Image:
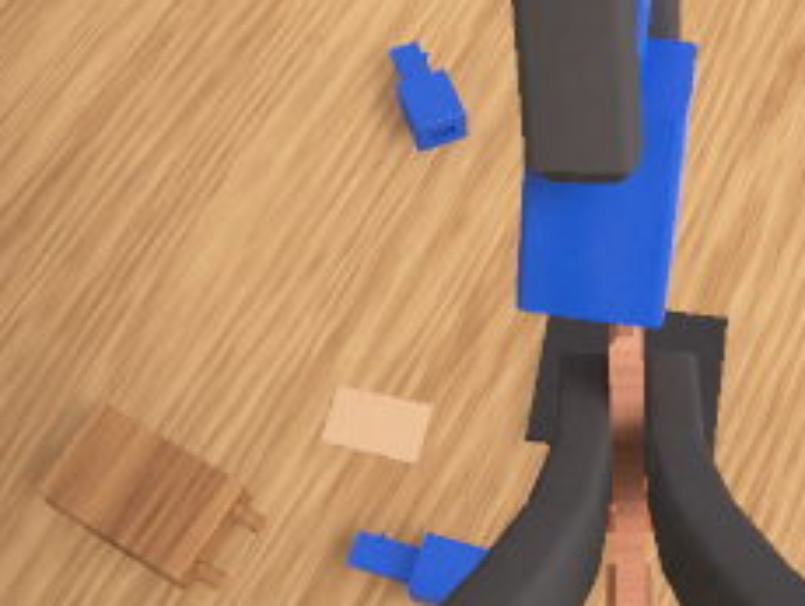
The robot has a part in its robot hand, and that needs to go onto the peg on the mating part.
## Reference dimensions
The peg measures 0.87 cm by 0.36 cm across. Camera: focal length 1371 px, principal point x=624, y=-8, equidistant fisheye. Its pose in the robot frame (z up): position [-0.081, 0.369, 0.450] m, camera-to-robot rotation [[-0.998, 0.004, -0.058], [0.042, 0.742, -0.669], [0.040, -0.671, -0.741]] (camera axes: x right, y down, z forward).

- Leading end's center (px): x=599, y=272
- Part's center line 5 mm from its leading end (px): x=603, y=230
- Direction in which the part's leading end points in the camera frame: [-0.08, 0.94, 0.32]
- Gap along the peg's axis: 6.1 mm
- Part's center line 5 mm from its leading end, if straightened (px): x=598, y=230
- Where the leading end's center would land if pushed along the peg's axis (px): x=601, y=320
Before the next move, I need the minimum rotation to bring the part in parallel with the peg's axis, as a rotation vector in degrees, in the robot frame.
[0, 5, 3]
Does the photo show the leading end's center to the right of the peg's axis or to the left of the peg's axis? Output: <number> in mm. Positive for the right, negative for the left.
-2.6
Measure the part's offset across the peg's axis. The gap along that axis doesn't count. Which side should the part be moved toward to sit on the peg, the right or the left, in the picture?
right
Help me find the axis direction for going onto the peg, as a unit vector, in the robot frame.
[-0.03, 0.49, -0.87]
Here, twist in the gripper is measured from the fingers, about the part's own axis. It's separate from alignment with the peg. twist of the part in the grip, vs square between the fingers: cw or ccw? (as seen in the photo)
ccw
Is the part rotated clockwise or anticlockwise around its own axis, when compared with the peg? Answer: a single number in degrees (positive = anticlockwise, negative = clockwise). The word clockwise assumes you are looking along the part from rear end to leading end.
-6.8
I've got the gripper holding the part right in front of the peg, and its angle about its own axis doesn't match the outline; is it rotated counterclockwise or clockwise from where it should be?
It's rotated 6.8° clockwise from where it should be.
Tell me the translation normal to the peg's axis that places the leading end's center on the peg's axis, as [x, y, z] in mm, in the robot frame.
[-2.6, 0.0, 0.1]
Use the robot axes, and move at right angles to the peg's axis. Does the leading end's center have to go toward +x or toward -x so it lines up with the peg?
-x
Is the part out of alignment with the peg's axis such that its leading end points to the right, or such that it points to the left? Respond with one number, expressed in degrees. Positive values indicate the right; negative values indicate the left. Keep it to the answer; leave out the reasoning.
-5.8
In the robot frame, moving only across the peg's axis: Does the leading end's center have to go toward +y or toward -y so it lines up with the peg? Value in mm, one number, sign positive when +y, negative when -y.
0.0
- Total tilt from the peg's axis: 5.8°
